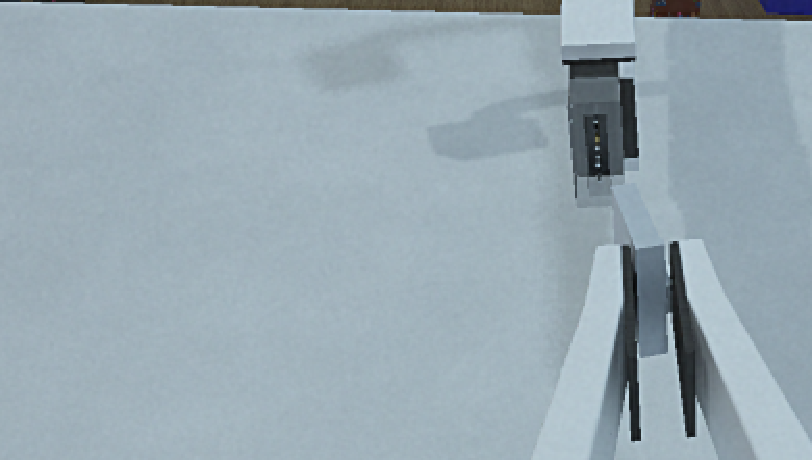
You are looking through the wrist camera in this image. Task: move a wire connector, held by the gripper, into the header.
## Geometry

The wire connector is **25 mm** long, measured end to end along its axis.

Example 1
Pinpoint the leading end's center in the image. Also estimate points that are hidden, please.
(625, 231)

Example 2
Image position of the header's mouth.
(597, 156)

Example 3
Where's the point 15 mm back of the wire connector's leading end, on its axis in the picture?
(640, 272)

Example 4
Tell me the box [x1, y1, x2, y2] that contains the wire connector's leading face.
[611, 182, 638, 279]

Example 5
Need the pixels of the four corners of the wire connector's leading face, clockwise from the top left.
(611, 185), (635, 182), (638, 275), (616, 279)

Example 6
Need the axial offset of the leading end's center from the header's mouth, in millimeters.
26.7

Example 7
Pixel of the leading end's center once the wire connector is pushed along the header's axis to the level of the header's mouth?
(621, 157)

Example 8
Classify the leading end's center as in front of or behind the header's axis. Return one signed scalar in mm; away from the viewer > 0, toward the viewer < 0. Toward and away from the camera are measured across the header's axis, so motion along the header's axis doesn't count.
0.6

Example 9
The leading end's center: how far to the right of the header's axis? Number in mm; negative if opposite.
5.7

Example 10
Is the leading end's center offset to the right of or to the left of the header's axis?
Right

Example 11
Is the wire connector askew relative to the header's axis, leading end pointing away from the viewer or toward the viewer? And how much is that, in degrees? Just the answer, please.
7.9 degrees away

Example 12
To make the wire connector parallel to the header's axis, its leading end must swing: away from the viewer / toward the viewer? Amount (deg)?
7.9 degrees toward
